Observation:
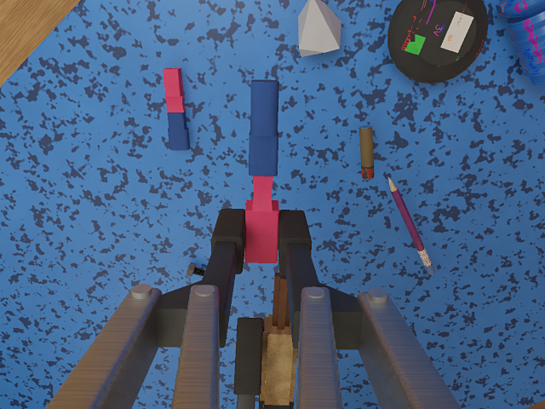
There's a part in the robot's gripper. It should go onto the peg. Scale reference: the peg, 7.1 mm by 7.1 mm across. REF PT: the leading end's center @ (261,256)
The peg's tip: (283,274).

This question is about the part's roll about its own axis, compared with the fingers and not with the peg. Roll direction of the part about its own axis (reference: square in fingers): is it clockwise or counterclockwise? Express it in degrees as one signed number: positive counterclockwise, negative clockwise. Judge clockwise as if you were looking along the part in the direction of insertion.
0

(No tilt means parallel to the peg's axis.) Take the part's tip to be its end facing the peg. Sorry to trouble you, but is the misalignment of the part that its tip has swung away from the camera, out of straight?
No

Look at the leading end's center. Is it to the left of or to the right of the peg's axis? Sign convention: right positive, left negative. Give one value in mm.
-9

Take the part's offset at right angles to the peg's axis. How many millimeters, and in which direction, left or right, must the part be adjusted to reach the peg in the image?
9 mm, right

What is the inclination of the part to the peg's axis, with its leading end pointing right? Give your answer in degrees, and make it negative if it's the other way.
1

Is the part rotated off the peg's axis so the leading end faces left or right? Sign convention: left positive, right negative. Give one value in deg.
-1

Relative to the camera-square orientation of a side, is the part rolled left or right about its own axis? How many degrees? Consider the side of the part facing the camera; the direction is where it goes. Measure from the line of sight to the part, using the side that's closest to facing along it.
0 degrees

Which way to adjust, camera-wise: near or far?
Far.

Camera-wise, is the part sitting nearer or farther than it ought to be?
nearer
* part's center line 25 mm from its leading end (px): (262,194)
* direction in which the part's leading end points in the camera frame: [-0.03, 0.95, 0.32]
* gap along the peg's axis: 8 mm
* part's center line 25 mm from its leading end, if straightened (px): (263,194)
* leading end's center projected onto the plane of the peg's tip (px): (260,274)
